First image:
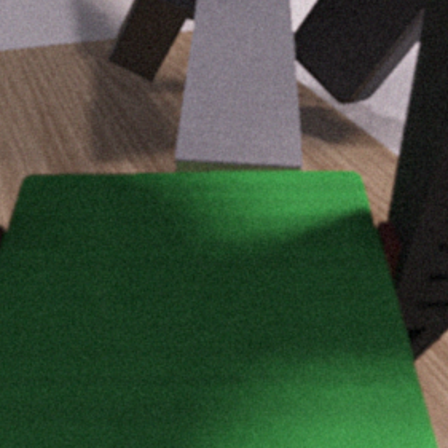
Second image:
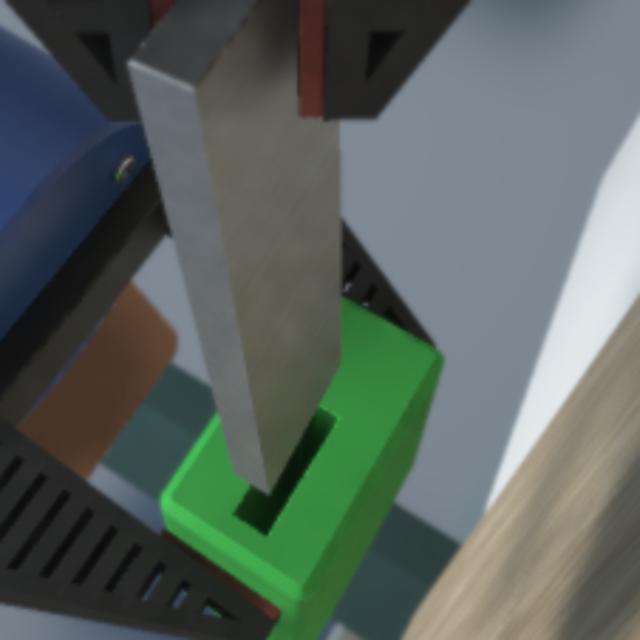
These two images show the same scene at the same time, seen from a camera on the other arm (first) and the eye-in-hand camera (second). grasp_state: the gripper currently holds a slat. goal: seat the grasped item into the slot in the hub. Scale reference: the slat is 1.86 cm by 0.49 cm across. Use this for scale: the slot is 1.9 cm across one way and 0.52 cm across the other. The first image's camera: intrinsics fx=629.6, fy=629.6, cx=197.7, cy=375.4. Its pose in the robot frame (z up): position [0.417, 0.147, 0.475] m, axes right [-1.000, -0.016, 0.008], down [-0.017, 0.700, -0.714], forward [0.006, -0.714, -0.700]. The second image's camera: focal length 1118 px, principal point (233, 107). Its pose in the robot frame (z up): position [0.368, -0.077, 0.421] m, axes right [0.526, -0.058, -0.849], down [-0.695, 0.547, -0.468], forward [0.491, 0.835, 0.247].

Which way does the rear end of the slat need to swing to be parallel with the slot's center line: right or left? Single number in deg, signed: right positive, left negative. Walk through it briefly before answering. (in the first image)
Leading end at (237, 177)
50 mm back along its center line: (242, 25)
If it were straight, that would be at (228, 33)
The difference has a component of 14.7 px right
At about 5.08 px/mm, that's 14.7 / 5.08 = 2.9 mm
Its rear end leans asin(2.9 / 50) = 3° that way, so its leading end points left
Answer: -3
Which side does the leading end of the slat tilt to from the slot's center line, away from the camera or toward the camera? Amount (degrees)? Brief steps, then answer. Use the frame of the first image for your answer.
Leading end at (237, 177)
50 mm back along its center line: (242, 25)
If it were straight, that would be at (228, 33)
The difference has a component of 6.7 px toward the camera
At about 5.33 px/mm, that's 6.7 / 5.33 = 1.3 mm
Its rear end leans asin(1.3 / 50) = 1° that way, so its leading end points away from the camera
Answer: away, 1°
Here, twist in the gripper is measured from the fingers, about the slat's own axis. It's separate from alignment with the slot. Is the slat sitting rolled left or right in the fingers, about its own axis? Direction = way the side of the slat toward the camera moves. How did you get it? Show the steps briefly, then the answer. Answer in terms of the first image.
Across its leading end, its midline runs from (174, 173) to (300, 181)
Square in the fingers, that would run from (183, 146) to (287, 206)
So it's rolled about 30° left
Answer: left
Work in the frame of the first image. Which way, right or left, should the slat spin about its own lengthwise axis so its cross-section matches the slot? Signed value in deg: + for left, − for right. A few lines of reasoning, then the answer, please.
Across its leading end, its midline runs from (174, 173) to (300, 181)
Matched to the slot, that would run from (174, 176) to (300, 178)
So it's rolled about 2° right
Answer: 2
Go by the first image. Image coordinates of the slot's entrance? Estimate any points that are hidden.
(241, 248)
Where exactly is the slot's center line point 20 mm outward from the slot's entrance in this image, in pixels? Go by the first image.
(236, 164)
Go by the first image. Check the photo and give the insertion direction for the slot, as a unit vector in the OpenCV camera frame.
[0.00, 0.77, -0.64]
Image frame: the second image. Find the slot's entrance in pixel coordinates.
(287, 464)
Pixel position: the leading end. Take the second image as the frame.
(289, 418)
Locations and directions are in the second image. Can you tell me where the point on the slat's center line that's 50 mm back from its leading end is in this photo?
(266, 217)
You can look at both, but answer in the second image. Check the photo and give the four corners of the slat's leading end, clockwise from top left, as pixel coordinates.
(307, 347), (341, 364), (269, 495), (234, 475)
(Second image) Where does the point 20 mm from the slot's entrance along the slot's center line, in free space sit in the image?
(290, 407)
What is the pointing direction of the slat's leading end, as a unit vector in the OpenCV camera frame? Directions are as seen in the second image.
[0.08, 0.58, 0.81]
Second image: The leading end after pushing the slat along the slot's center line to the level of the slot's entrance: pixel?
(287, 464)
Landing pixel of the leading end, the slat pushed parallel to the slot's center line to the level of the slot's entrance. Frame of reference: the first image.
(241, 248)
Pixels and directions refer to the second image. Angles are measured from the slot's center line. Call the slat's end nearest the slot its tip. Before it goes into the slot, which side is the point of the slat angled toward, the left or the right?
It's angled toward the right.
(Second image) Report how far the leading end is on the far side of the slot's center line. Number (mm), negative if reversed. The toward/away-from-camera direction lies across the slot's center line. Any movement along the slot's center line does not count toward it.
0.0
